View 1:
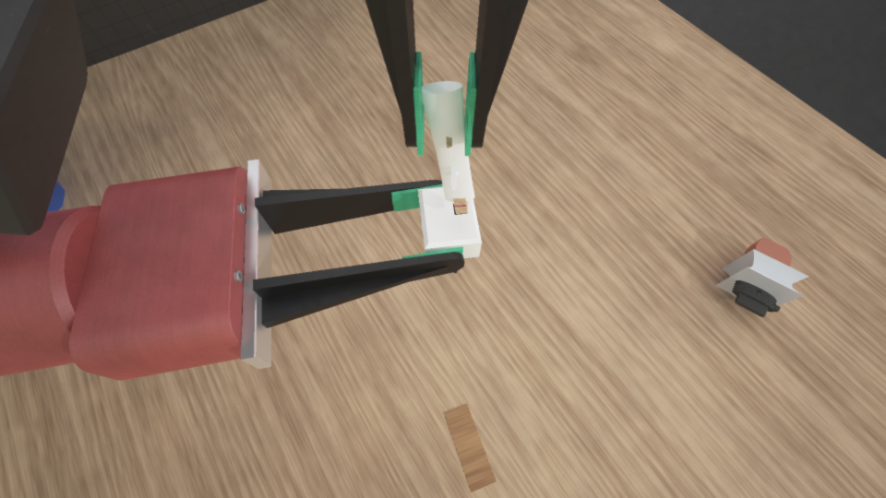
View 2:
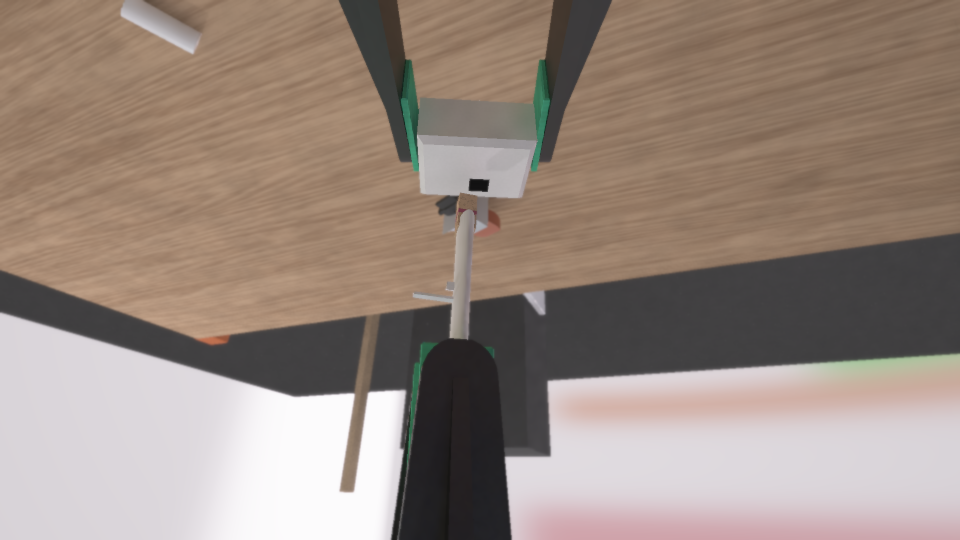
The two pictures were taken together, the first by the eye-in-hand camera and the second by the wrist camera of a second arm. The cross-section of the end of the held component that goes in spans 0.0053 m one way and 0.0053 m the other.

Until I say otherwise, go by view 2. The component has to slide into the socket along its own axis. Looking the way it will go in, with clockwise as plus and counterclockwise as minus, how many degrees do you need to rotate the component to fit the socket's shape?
-8°
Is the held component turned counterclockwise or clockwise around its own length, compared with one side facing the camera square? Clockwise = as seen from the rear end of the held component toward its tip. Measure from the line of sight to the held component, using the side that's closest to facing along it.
Clockwise
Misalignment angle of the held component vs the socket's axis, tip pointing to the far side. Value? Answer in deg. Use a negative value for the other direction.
8
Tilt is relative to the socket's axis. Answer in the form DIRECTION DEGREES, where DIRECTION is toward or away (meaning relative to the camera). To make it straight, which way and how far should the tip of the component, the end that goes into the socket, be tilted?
toward 8
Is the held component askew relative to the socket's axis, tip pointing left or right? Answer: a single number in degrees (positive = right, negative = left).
2
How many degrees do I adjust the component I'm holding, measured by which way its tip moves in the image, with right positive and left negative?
-2°
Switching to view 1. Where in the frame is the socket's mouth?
(460, 208)
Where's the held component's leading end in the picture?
(461, 208)
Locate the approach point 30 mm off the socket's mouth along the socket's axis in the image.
(463, 168)
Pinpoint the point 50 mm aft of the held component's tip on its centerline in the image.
(449, 137)
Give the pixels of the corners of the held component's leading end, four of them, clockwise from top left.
(455, 203), (467, 203), (467, 213), (456, 214)
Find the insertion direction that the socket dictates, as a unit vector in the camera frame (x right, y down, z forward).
[0.00, 0.48, 0.88]
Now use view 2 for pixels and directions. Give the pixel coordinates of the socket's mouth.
(478, 185)
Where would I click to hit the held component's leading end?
(466, 199)
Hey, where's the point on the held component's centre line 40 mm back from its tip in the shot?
(460, 316)
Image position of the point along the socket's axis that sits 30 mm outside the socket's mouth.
(479, 272)
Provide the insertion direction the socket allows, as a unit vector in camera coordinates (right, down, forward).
[0.00, -0.88, 0.48]
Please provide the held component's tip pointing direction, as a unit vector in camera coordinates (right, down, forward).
[0.03, -0.80, 0.60]
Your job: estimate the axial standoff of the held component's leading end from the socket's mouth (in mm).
5.6 mm
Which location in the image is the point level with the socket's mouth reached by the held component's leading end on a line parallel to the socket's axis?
(467, 184)
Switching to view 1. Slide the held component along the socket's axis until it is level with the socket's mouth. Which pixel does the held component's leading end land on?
(461, 215)
